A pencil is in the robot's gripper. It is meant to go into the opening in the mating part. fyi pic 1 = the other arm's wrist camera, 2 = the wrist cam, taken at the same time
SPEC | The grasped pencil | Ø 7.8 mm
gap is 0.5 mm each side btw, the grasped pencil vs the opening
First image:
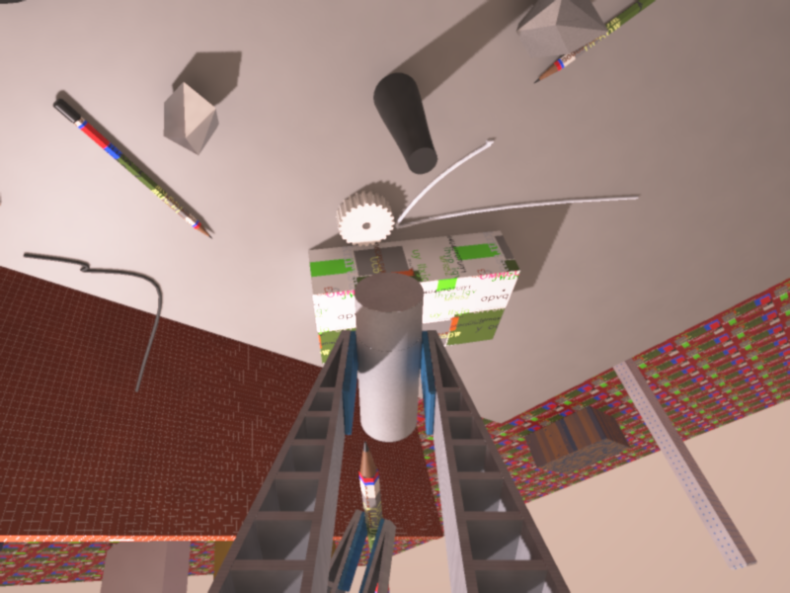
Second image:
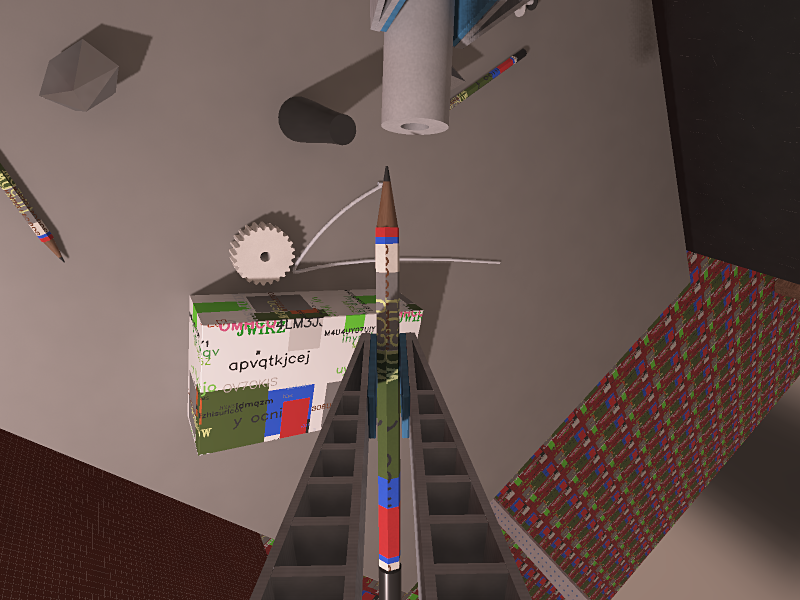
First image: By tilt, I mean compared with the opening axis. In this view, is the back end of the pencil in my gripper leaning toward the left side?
No
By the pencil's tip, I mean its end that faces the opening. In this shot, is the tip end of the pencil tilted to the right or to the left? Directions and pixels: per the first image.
It's tilted to the left.
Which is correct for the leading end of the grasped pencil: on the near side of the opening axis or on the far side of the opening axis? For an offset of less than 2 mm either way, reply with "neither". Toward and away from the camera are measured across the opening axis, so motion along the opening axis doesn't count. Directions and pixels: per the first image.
neither
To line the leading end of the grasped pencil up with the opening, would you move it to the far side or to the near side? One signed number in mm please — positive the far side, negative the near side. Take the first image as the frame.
0.6
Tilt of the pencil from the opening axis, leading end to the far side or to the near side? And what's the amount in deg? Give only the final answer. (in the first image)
1° to the far side
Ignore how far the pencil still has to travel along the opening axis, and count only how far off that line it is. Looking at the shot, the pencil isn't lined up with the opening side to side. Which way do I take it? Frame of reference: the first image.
Right
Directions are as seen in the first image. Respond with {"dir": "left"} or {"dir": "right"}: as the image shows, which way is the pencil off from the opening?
{"dir": "left"}
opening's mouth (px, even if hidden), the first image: (389, 418)
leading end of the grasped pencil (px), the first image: (365, 442)
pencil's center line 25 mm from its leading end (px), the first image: (369, 480)
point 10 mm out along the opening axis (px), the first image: (389, 435)
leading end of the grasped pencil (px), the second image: (386, 166)
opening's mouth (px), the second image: (414, 126)
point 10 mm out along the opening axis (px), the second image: (413, 160)
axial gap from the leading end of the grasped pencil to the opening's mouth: 12.7 mm
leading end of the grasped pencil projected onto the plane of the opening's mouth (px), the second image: (388, 122)
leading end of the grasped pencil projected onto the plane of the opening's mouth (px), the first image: (364, 420)
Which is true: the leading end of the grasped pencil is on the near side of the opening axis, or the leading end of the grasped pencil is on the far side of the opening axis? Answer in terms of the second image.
near side
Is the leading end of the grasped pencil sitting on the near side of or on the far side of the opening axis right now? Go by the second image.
near side
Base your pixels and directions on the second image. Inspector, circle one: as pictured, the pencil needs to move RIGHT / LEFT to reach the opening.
Right
